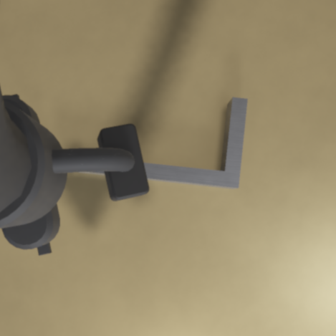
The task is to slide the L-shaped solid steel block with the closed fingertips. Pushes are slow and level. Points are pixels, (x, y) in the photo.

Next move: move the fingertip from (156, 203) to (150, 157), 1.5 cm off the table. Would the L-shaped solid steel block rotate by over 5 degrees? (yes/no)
yes
